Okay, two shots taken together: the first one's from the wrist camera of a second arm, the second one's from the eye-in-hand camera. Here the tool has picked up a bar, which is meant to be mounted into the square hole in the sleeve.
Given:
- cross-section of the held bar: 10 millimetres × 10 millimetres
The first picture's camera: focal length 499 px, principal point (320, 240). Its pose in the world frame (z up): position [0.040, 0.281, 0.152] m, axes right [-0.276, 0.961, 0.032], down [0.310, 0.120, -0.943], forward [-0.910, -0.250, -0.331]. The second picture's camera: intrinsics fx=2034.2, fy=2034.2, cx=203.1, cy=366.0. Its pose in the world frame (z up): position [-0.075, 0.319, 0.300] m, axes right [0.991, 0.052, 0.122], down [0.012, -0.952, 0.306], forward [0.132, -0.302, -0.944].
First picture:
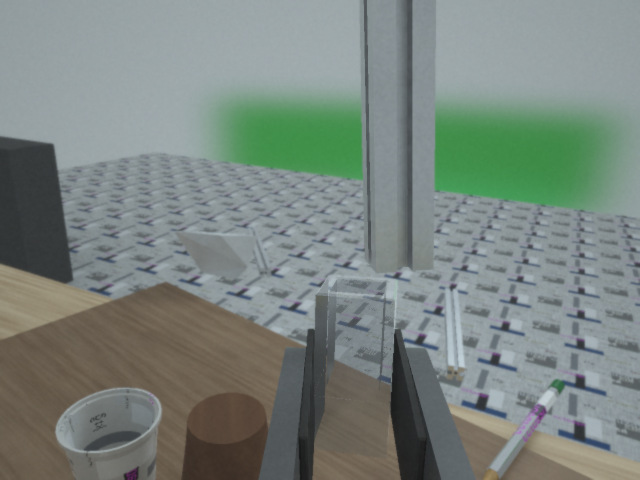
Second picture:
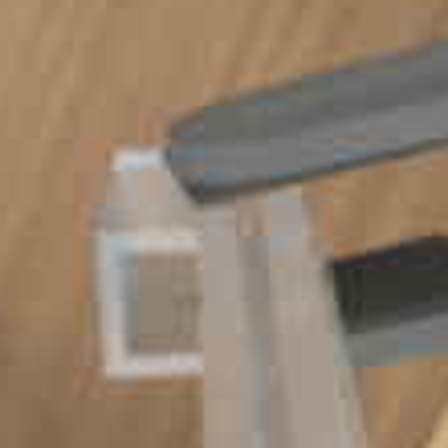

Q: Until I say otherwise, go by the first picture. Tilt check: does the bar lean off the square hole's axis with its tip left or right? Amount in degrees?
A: right, 3°

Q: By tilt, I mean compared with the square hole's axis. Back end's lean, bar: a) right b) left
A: b

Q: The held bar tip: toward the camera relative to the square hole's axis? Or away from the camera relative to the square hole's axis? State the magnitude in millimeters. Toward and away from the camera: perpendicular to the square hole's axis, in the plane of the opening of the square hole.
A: toward, 9 mm

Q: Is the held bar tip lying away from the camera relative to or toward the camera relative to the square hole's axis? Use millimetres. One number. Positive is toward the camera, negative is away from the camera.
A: 9

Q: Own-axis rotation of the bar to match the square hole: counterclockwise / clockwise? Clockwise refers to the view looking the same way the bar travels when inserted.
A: clockwise

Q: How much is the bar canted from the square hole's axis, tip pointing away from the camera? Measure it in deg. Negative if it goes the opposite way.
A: 2
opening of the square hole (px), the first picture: (359, 285)
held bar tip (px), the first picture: (397, 264)
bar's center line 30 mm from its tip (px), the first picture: (396, 90)
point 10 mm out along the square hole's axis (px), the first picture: (361, 236)
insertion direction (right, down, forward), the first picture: [-0.03, 0.98, 0.18]
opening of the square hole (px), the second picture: (176, 305)
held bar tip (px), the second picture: (263, 249)
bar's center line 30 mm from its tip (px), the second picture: (280, 379)
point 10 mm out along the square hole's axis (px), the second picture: (172, 339)
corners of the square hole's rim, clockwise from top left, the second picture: (120, 255), (228, 252), (232, 354), (125, 357)
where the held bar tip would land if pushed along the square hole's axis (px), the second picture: (263, 228)
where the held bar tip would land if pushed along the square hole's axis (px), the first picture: (395, 301)

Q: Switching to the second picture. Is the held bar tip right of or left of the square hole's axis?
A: right

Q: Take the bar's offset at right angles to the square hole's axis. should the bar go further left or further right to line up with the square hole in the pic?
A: further left
